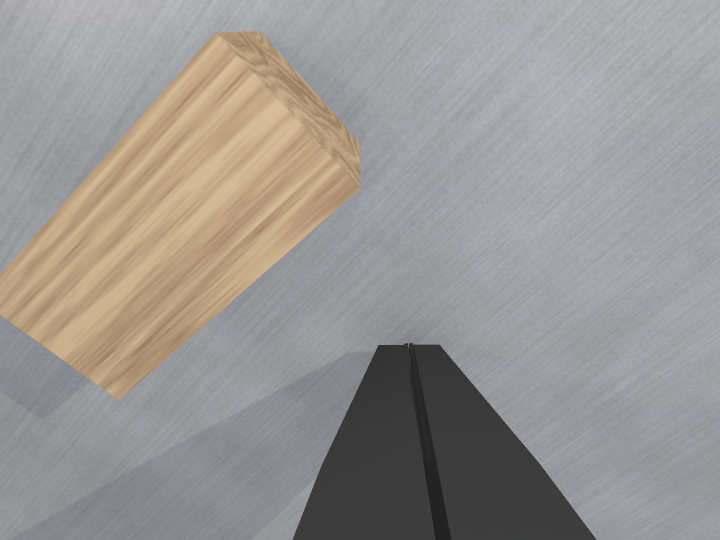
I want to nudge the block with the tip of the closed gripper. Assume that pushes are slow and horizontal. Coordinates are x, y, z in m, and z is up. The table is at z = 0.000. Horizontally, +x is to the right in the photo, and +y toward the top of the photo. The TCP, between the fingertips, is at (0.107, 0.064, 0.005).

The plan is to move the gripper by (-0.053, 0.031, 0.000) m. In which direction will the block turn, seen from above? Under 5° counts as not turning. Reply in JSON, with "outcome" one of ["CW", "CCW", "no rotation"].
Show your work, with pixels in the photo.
The push goes from (407, 364) to (162, 244).
In the photo, it goes mostly left.
The center of mass is at (190, 212). Projected to the push's height, it's at (207, 194).
The push's line passes below the center of mass.
Pushing left, below the center of mass, turns it clockwise.
Answer: {"outcome": "CW"}

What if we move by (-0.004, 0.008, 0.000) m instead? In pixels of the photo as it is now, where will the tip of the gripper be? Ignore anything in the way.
(390, 333)
